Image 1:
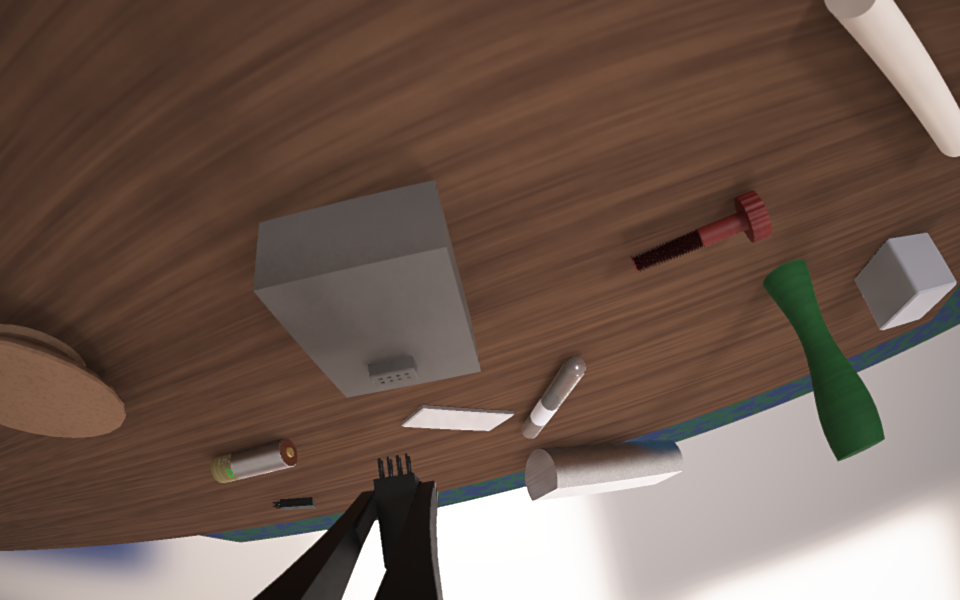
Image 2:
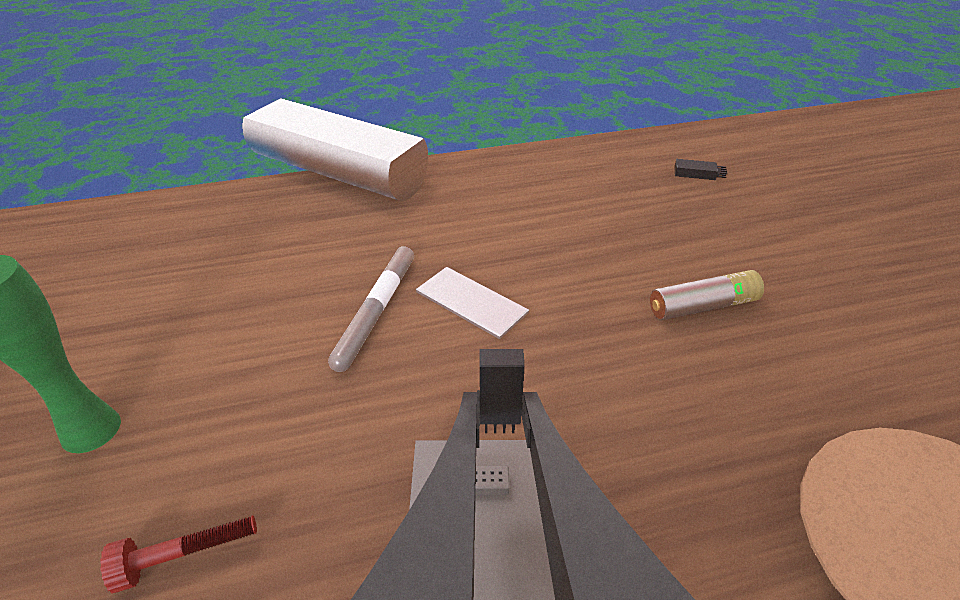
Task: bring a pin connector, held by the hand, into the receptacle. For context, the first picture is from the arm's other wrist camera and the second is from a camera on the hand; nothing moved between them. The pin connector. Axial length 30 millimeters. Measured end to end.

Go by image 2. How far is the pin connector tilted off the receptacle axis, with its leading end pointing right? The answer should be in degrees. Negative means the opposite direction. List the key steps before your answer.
Leading end at (499, 428)
20 mm back along its center line: (501, 382)
If it were straight, that would be at (501, 382)
The difference has a component of 0.0 px left
At about 3.82 px/mm, that's 0.0 / 3.82 = 0.0 mm
Its rear end leans asin(0.0 / 20) = 0° that way
So: 0

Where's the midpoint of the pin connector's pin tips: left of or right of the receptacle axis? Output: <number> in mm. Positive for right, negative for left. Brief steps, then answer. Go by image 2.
Leading end at (499, 428), receptacle at (488, 476)
Gap along the axis ≈ 22.5 mm
Pushed straight in, it lands at (498, 472)
Its miss has a component of 9.7 px right
Scale that way ≈ 3.24 px/mm
Offset = 9.7 / 3.24 = 3.0 mm
So: 3.0

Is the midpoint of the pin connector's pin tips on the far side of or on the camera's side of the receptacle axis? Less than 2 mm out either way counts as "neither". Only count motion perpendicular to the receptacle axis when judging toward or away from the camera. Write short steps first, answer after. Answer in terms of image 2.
Image 2: leading end at (499, 428), receptacle at (488, 476)
Image 1: leading end at (393, 457), receptacle at (394, 378)
Let g be the gap along the axis, d the offset away from image 2's camera, and s the offset to the right in image 2
s ≈ 3.0 mm
In image 2 it looks 13.0 mm out along the axis: 0.53 g + 0.85 d - 0.01 s = 13.0
In image 1 it looks 21.2 mm out along the axis: 0.91 g + 0.41 d + 0.07 s = 21.2
Solving: g = 22.5 mm, d = 1.3 mm
So: neither
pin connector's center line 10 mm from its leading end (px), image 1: (398, 493)
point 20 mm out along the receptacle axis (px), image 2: (488, 437)
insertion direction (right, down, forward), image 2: [0.00, 0.75, 0.67]
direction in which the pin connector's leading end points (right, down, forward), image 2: [0.00, 0.75, 0.67]
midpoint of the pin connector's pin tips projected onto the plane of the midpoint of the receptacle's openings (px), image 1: (385, 382)

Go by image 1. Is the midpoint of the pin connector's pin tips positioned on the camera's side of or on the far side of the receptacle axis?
far side
